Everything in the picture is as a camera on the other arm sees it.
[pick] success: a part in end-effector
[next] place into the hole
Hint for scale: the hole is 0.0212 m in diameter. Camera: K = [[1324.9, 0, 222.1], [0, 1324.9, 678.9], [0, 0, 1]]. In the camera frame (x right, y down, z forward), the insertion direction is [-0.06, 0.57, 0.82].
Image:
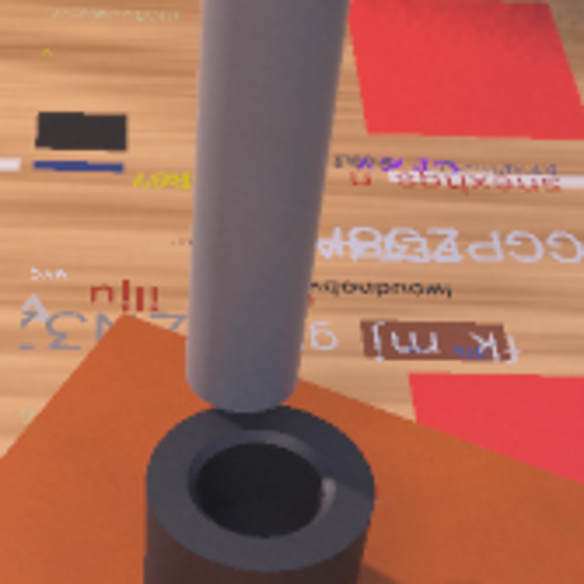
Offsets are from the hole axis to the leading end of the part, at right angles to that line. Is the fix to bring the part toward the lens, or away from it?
Toward the lens, 24 mm.
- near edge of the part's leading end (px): [237, 412]
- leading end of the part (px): [241, 372]
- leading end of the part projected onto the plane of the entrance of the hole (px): [241, 379]
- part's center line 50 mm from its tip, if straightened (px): [266, 102]
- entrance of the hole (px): [260, 482]
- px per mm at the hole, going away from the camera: 4.5
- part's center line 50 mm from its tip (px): [266, 102]
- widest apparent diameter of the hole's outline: 130 px
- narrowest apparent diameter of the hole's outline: 94 px

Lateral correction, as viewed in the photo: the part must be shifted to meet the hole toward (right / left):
Right

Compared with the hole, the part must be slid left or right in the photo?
Right
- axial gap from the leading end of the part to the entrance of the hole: 2 mm
